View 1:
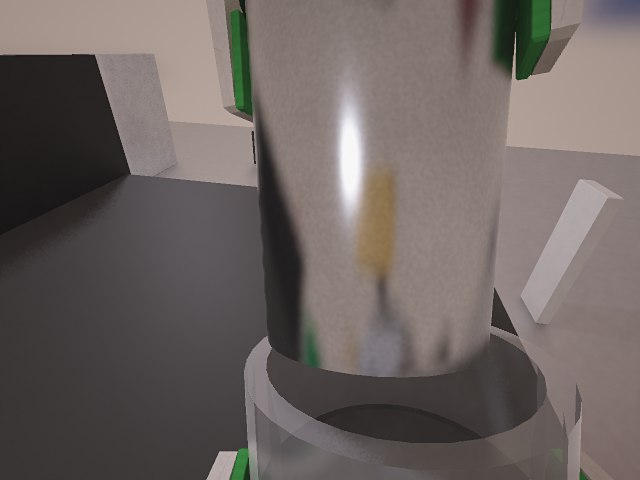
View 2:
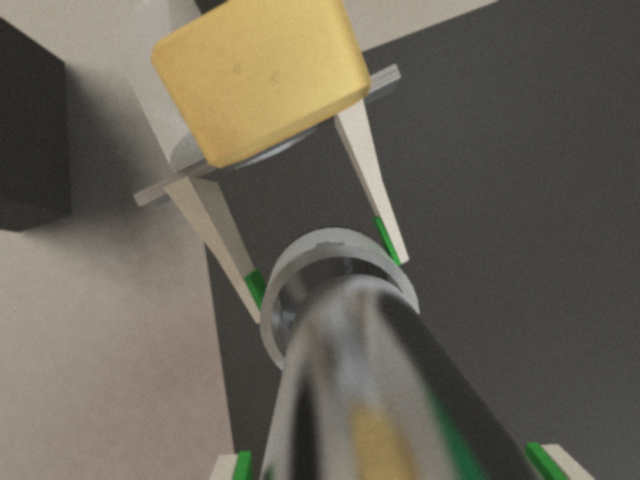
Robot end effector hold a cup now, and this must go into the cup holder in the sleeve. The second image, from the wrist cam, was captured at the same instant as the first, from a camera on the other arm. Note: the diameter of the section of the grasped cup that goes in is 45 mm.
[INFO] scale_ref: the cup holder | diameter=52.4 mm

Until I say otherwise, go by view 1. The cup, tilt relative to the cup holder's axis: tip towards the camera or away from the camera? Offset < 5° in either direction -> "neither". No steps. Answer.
Towards

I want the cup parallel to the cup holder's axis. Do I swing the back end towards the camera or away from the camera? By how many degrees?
6° towards

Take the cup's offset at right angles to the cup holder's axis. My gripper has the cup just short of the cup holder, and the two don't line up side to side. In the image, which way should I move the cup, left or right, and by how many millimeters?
Right, 4.2 mm

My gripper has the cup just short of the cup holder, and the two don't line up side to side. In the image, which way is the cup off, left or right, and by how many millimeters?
Left, 4.2 mm

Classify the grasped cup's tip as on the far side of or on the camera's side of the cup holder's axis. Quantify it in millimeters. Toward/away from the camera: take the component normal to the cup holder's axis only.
2.2 mm to the far side

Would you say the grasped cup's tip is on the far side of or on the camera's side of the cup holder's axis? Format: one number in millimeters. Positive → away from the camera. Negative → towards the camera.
2.2

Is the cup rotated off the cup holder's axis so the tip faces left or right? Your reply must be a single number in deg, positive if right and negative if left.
-1

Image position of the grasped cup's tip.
(371, 334)

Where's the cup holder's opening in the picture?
(392, 351)

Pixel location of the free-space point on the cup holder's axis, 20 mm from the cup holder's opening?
(390, 257)

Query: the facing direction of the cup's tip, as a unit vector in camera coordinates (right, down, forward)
[-0.01, 1.00, -0.03]

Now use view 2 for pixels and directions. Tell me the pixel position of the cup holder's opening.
(340, 322)

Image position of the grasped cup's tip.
(353, 328)

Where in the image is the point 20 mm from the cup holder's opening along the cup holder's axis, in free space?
(346, 354)

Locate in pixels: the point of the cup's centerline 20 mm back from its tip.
(362, 368)

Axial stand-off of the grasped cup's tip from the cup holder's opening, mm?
2.7 mm

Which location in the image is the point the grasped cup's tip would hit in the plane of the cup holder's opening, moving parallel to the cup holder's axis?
(352, 324)

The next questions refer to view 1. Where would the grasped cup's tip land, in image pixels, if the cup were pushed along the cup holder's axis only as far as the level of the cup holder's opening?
(372, 346)
